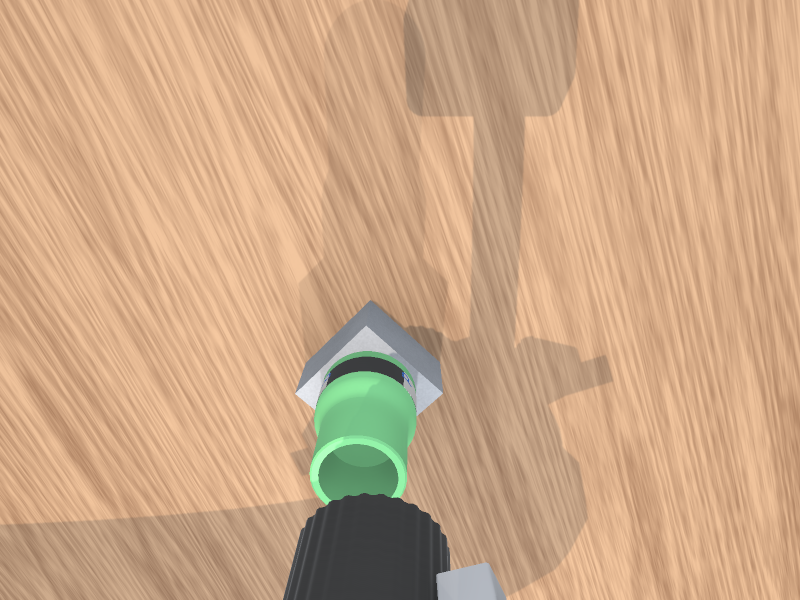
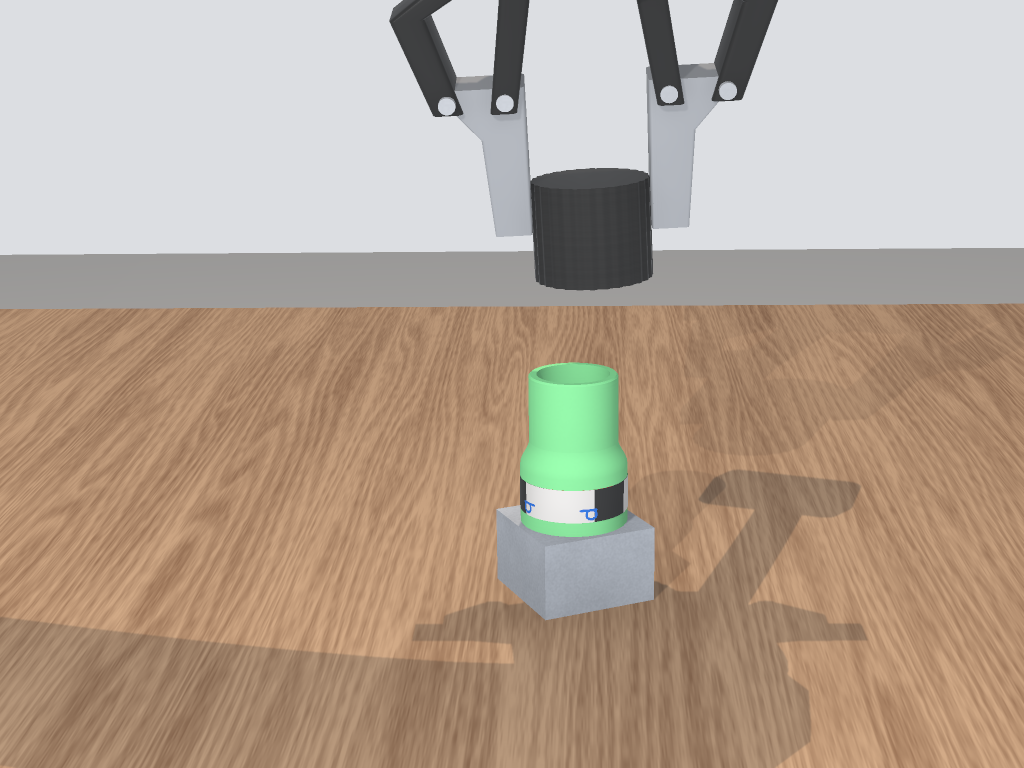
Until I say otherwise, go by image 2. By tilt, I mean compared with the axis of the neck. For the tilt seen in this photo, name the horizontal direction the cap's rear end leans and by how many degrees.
Left, 2°
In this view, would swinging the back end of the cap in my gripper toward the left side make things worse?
Yes
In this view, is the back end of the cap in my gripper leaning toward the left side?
Yes
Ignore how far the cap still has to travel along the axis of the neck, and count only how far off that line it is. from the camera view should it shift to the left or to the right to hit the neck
to the left
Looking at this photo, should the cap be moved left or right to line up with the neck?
It should be moved left.
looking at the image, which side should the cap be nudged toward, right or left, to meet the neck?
left
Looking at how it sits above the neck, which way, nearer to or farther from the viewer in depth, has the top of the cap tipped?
Toward the viewer
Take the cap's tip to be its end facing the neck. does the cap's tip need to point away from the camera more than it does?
no
